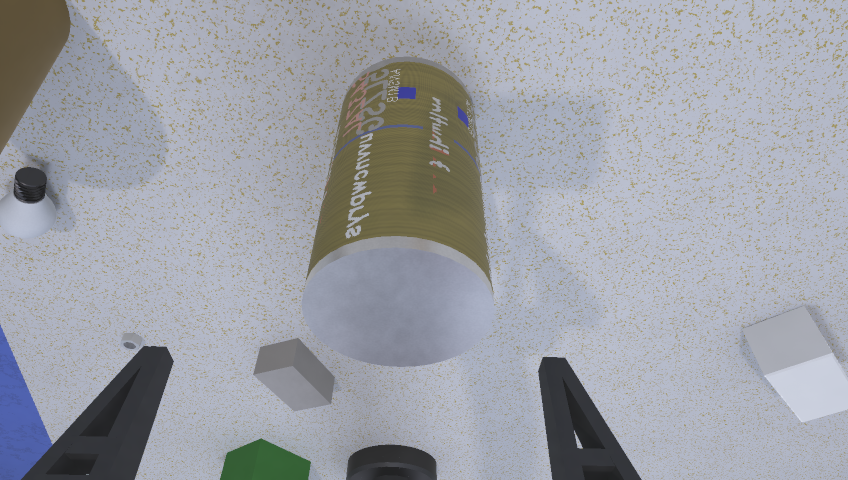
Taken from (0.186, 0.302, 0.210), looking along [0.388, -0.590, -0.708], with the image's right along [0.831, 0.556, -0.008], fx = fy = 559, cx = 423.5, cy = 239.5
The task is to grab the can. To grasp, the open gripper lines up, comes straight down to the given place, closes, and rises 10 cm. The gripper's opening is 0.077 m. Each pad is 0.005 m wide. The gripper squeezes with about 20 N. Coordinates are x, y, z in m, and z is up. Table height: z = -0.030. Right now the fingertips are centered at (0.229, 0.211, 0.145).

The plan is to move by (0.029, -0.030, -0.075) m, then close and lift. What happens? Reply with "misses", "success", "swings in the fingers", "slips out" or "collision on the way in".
success
